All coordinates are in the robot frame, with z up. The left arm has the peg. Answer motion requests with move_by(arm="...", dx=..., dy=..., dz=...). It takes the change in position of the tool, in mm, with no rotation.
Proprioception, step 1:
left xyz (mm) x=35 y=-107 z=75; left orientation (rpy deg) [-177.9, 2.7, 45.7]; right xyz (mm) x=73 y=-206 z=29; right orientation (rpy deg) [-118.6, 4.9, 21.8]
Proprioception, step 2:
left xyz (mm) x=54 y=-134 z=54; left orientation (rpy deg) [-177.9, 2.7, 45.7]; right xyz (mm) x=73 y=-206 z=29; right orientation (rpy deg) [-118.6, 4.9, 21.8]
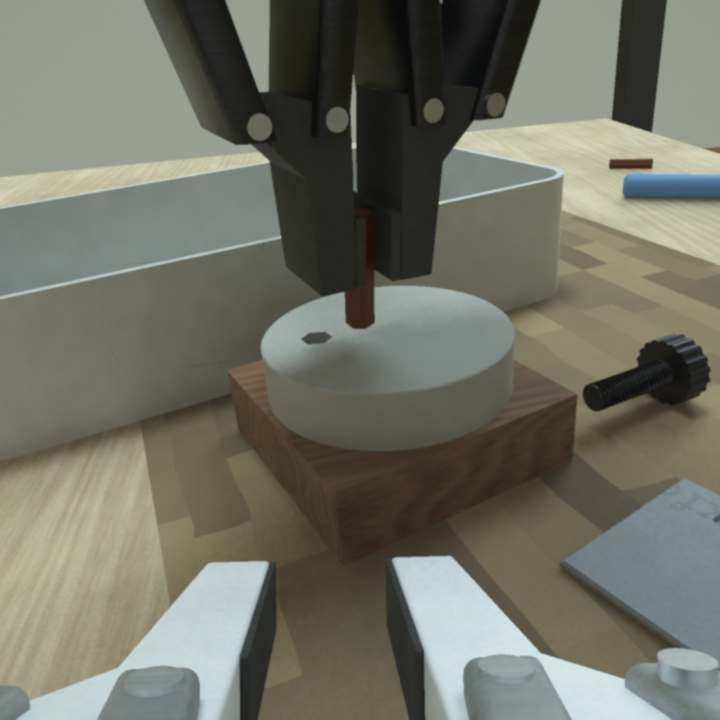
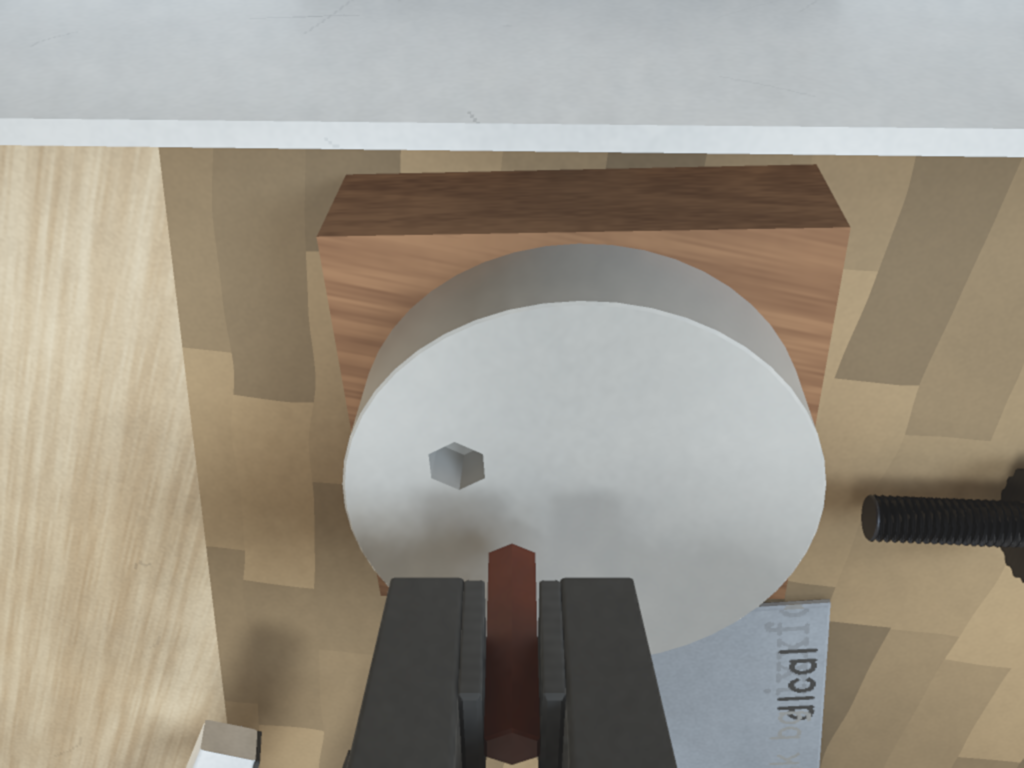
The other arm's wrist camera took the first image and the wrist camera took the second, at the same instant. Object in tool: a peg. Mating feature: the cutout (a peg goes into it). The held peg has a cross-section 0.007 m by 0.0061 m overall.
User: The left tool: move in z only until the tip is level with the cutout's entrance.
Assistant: move_by(arm="left", dx=0, dy=0, dz=-6)
